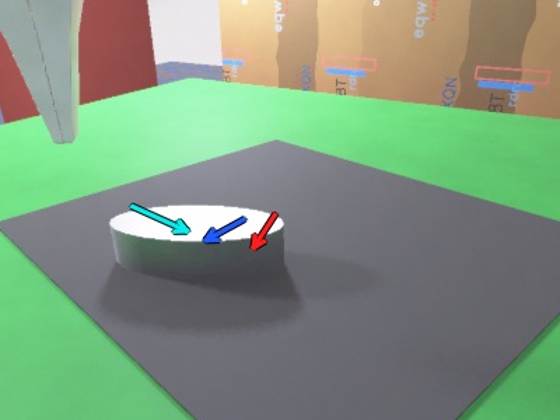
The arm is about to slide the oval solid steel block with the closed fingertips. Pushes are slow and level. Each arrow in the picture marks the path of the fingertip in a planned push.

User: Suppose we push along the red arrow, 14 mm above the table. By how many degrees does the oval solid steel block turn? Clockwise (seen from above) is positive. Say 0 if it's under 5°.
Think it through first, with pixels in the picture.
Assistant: The push goes from (275, 214) to (253, 247).
In the picture, it goes mostly down.
The center of mass is at (197, 241).
The push's line passes right of the center of mass.
Pushing down, right of the center of mass, turns it clockwise.
Answer: 31
